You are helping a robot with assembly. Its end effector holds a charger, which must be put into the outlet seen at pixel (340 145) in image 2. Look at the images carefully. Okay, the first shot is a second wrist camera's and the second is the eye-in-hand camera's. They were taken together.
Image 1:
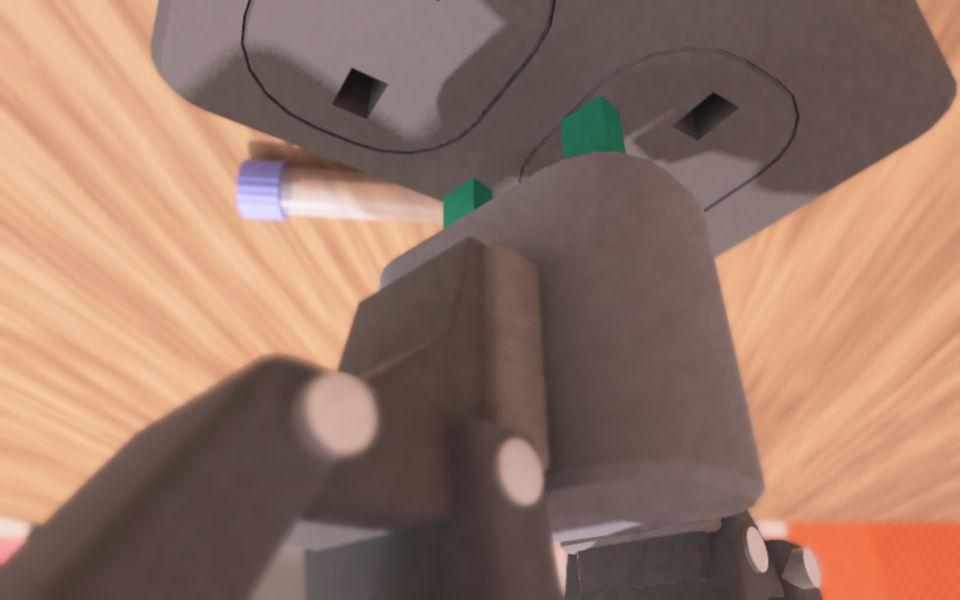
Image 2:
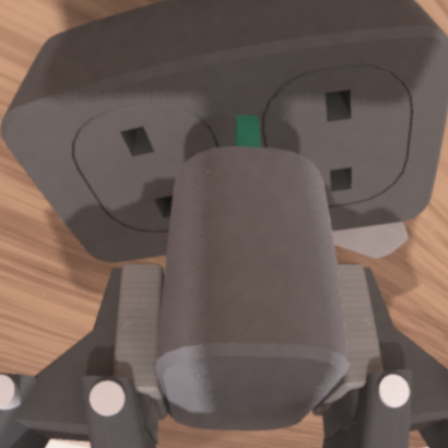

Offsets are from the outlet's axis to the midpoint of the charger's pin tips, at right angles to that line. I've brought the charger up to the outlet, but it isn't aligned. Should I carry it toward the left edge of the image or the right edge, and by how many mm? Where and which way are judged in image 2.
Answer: The right edge, 22 mm
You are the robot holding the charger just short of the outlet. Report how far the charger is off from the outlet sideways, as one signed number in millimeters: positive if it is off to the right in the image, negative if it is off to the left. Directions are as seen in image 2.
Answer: -22 mm
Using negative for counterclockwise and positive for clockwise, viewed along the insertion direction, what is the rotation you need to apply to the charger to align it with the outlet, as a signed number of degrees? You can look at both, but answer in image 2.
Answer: -15°
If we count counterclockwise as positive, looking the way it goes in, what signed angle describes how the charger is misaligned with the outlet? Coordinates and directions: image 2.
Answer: -15°
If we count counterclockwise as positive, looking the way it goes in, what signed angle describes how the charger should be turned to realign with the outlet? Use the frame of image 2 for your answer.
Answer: 15°
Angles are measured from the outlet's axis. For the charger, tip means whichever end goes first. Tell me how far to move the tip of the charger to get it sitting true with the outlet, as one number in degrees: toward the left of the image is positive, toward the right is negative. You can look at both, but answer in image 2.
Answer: 2°
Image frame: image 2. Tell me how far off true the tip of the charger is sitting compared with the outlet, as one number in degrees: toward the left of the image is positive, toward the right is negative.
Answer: -2°
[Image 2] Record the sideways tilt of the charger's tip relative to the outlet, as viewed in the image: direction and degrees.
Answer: Right, 2°
